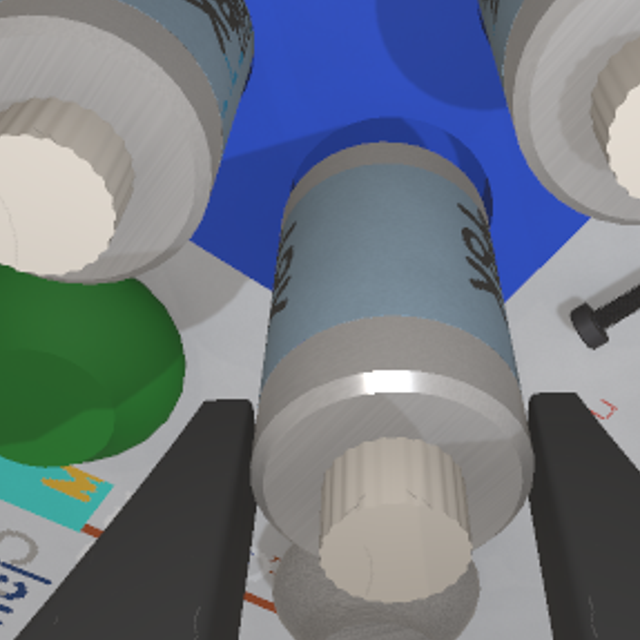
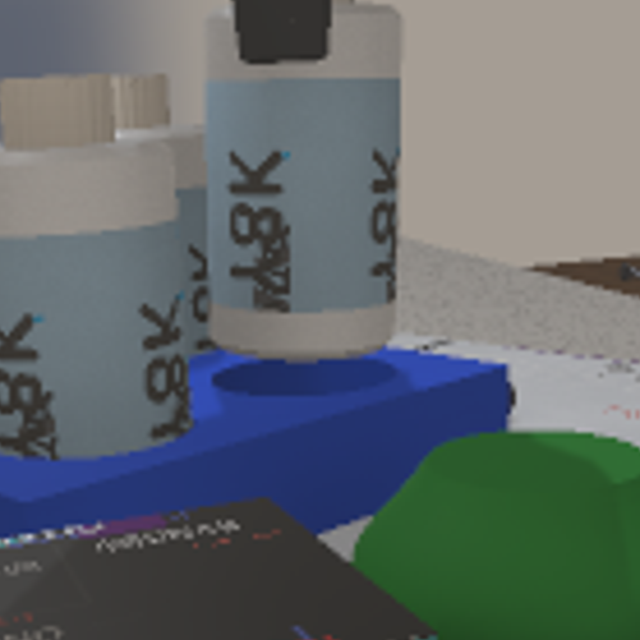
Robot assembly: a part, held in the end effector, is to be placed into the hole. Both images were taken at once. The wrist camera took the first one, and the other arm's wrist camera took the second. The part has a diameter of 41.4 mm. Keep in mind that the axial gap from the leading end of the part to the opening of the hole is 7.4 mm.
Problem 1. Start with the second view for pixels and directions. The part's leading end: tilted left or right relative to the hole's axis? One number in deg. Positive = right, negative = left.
-3

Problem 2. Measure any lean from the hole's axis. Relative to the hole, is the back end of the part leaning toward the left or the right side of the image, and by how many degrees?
Toward the right side, 3 degrees

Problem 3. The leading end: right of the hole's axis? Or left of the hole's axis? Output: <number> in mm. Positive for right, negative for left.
-0.3

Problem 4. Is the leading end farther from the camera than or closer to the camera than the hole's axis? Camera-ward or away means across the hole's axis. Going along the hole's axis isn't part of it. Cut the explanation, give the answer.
Closer

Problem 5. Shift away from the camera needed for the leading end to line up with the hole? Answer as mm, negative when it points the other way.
1.3

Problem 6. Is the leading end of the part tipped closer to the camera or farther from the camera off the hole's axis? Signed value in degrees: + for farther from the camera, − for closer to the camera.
0
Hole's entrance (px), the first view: (391, 212)
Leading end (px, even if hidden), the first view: (385, 229)
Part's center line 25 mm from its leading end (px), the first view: (387, 302)
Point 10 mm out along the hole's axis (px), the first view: (391, 236)
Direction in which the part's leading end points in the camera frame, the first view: [-0.05, -0.59, 0.80]
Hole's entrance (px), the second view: (304, 374)
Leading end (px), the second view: (301, 343)
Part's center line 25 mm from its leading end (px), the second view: (302, 230)
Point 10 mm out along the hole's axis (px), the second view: (302, 331)
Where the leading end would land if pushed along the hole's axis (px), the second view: (303, 375)
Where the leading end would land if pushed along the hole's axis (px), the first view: (384, 212)

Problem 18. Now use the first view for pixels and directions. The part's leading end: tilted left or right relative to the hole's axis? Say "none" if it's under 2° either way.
none
